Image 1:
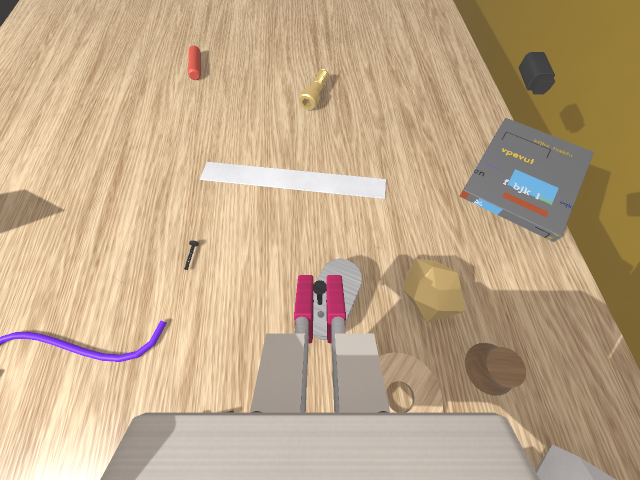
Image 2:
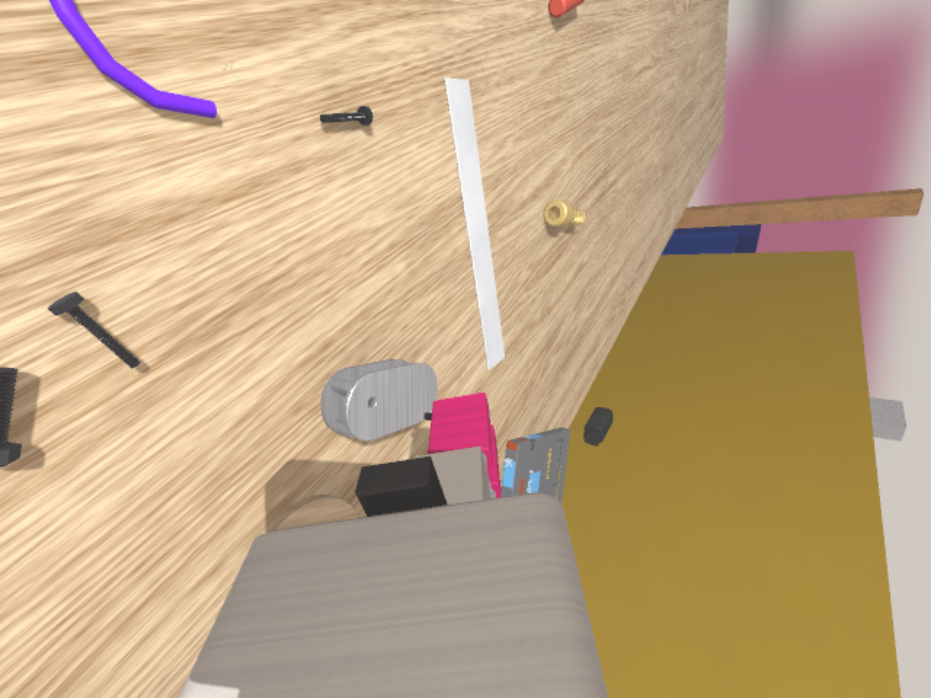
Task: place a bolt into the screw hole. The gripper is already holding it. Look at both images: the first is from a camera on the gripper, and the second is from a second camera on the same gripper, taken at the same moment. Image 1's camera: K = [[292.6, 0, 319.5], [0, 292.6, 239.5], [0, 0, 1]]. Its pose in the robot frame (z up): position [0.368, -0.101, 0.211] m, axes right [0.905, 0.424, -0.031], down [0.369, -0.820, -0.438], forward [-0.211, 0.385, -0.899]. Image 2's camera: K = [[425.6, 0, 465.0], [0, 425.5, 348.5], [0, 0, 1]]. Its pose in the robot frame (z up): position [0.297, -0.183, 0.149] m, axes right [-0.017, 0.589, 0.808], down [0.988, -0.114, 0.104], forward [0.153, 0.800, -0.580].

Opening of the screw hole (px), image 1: (320, 314)
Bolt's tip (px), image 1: (319, 302)
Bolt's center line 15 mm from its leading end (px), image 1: (319, 292)
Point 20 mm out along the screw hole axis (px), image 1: (320, 307)
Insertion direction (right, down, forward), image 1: [0.03, 0.44, 0.90]
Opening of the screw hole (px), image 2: (372, 402)
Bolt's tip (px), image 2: (425, 416)
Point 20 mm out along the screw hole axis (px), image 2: (407, 411)
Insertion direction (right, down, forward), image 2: [-0.81, -0.10, 0.58]
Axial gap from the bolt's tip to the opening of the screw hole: 29.1 mm
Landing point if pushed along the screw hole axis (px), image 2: (373, 402)
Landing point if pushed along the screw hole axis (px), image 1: (321, 313)

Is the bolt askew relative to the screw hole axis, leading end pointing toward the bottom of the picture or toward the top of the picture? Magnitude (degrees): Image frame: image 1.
6° down

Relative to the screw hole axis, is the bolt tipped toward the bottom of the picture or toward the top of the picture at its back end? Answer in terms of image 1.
Up

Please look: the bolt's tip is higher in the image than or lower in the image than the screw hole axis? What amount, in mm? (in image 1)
0.5 mm higher

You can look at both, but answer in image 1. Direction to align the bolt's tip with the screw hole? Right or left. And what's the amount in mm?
0.2 mm left
